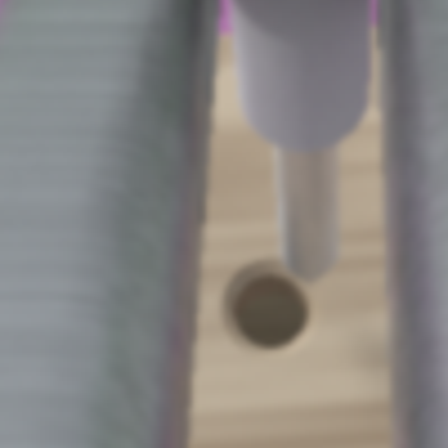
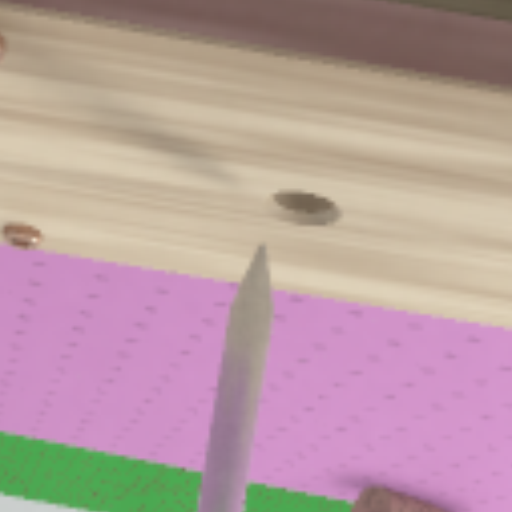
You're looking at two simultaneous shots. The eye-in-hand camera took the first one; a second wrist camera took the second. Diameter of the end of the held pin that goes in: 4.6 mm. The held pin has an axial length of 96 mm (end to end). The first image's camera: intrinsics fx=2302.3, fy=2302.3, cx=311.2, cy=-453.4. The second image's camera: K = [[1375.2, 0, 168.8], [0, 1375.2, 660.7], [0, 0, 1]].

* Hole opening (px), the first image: (271, 307)
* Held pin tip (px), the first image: (310, 280)
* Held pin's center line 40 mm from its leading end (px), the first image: (303, 72)
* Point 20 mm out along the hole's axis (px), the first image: (264, 217)
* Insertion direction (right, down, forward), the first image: [0.01, 0.60, 0.80]
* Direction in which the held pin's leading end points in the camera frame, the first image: [0.01, 0.60, 0.80]
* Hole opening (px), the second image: (301, 209)
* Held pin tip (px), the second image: (262, 244)
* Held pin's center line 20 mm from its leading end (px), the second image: (231, 437)
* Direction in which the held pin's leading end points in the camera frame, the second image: [0.16, -0.98, 0.07]
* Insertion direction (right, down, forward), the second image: [0.16, -0.98, 0.07]
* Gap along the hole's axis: 4.0 mm
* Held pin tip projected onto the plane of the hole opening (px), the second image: (268, 206)
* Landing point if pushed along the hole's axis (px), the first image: (310, 297)

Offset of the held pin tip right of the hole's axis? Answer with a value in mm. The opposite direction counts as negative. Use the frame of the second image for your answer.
-3.3

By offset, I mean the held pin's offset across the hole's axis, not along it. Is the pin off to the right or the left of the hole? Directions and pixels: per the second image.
It's off to the left.
